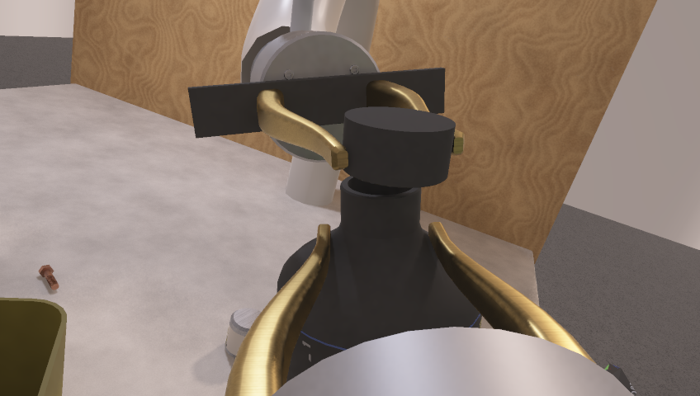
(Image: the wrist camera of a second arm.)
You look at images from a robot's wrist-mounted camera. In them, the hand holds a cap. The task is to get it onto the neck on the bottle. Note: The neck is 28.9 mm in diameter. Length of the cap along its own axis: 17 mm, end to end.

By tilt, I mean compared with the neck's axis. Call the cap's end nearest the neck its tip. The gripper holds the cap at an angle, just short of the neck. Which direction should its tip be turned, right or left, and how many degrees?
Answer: Right, 4.6 degrees
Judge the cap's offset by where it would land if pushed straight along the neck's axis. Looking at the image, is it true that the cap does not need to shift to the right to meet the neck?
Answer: Yes
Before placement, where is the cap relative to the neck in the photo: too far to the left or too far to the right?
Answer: It's too far to the right.
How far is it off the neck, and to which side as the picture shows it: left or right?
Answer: 4.4 mm to the right
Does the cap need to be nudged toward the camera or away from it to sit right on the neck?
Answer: Away from it
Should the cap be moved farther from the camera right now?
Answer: Yes
